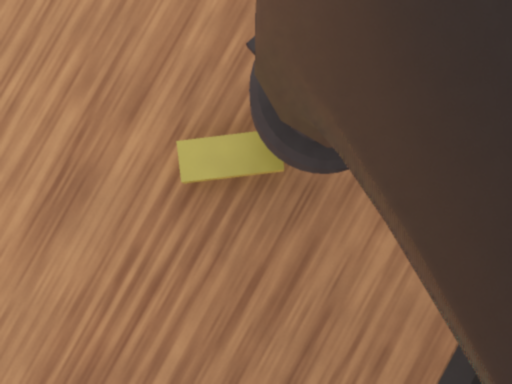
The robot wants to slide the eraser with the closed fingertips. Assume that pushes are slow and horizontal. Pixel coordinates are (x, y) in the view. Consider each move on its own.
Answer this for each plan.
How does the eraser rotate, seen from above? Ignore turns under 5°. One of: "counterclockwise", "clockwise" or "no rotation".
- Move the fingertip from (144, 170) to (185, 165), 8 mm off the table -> no rotation
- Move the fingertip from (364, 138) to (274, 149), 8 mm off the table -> no rotation
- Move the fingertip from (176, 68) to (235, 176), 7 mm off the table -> counterclockwise
